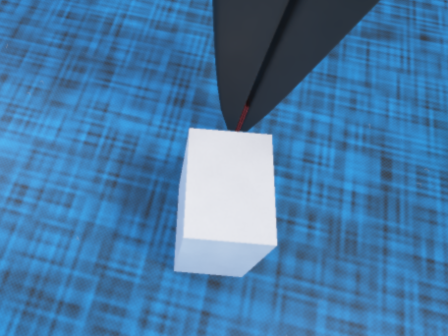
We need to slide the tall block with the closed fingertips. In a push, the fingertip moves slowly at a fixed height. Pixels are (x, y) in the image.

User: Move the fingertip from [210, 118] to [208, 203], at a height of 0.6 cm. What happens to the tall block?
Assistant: It slides along with almost no turn.

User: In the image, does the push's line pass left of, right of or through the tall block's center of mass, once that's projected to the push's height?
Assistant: Through it

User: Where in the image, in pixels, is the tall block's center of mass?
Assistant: [218, 209]

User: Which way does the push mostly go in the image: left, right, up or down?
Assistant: down
